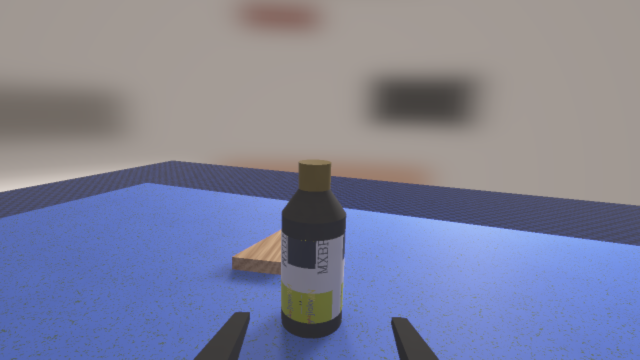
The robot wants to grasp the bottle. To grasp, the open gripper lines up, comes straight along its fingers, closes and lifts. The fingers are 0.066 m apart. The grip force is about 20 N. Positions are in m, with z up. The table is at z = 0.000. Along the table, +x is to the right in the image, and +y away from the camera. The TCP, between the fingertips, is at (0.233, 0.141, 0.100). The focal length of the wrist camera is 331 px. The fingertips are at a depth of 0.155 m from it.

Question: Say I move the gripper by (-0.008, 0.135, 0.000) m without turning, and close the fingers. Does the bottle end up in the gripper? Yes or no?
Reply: Yes

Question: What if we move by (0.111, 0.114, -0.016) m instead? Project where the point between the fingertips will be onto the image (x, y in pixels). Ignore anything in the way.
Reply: (455, 251)

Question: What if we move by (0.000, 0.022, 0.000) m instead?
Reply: (320, 292)

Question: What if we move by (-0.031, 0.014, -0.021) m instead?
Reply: (259, 336)

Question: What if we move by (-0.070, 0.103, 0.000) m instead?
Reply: (229, 232)

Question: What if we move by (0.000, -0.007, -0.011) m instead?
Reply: (319, 348)

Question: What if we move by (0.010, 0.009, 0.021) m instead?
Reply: (343, 267)

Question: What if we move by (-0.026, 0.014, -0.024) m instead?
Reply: (269, 340)
